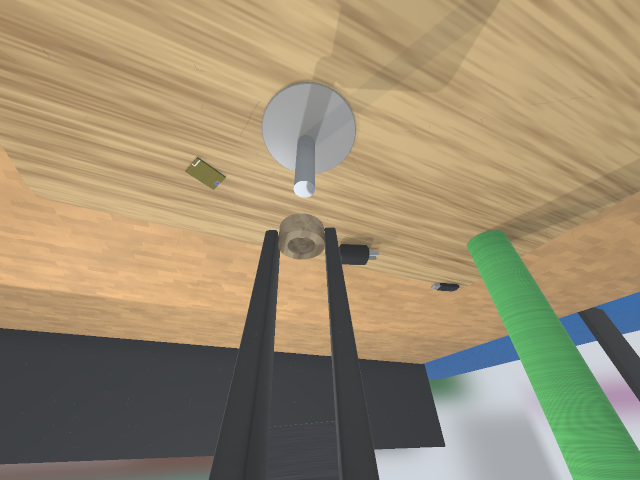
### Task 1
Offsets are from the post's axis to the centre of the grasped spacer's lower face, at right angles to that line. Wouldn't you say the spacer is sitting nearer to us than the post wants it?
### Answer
Yes
